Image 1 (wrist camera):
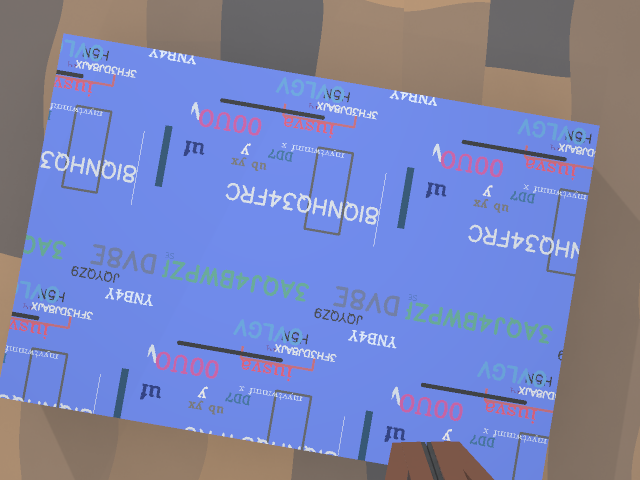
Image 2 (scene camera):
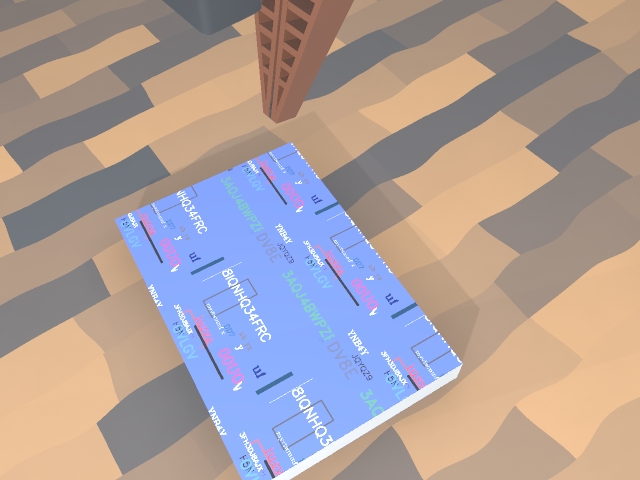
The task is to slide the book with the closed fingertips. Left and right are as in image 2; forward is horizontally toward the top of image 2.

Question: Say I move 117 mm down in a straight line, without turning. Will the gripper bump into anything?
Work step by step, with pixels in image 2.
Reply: Path of the gripper's tip: (279, 114) to (292, 239)
Height above the table: 130 mm to 13 mm
After 106 mm, a finger hits the book at (298, 226).
Answer: Yes.
